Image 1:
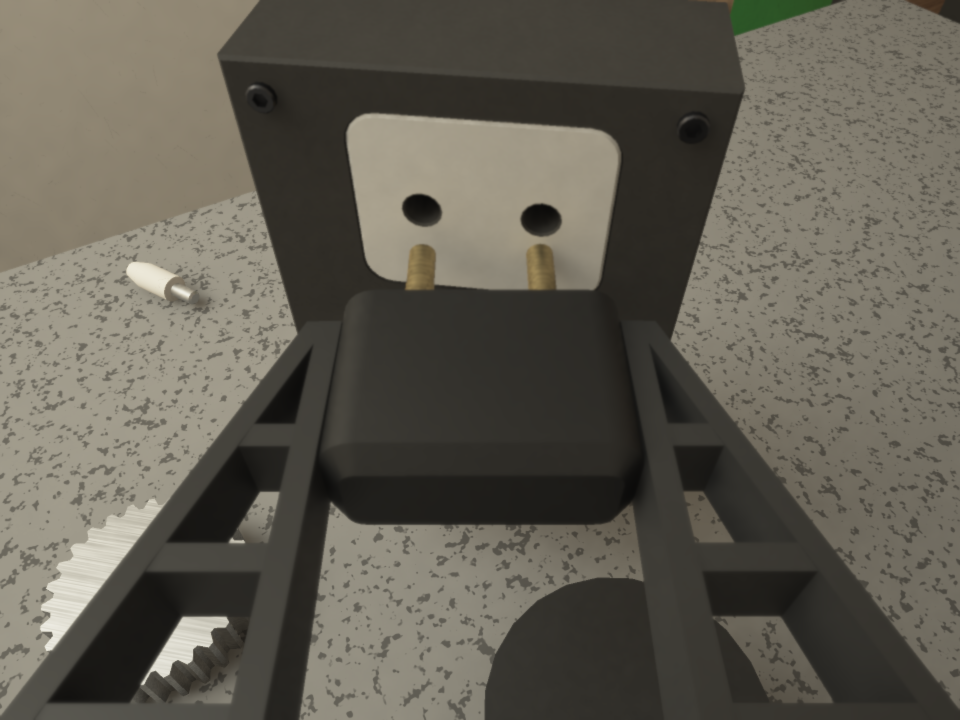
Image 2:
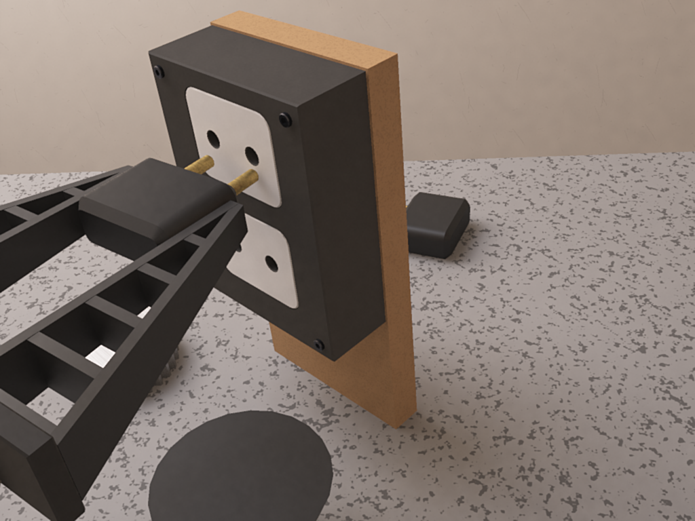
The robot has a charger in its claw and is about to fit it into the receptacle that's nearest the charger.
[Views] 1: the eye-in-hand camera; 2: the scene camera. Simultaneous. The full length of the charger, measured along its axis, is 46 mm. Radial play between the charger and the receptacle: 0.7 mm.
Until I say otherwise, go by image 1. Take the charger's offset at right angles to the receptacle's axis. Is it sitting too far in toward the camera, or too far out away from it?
Too far out away from it

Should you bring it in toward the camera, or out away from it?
In toward the camera

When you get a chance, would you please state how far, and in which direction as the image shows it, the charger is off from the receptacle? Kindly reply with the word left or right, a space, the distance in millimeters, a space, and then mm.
right 1.2 mm

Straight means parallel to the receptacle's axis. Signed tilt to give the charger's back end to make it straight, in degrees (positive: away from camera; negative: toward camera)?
+2°

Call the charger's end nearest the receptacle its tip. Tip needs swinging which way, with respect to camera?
Toward the camera.

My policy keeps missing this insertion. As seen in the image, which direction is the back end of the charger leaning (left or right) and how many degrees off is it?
Right, 8 degrees

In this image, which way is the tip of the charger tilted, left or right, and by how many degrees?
Left, 8 degrees

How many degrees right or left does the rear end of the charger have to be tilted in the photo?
8° left.
